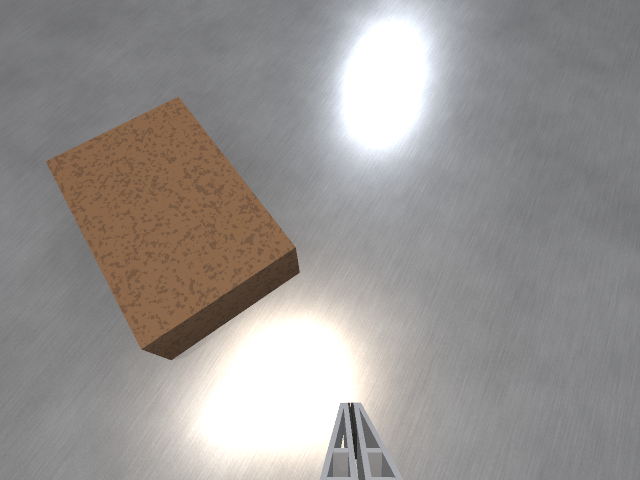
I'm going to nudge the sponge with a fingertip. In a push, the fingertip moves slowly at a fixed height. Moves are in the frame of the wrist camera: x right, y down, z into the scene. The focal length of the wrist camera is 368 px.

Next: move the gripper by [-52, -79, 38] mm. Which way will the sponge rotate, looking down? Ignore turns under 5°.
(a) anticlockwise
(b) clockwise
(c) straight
a

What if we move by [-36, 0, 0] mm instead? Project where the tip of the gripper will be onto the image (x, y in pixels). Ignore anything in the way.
[253, 414]

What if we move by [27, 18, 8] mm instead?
[418, 451]

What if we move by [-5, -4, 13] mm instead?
[335, 390]
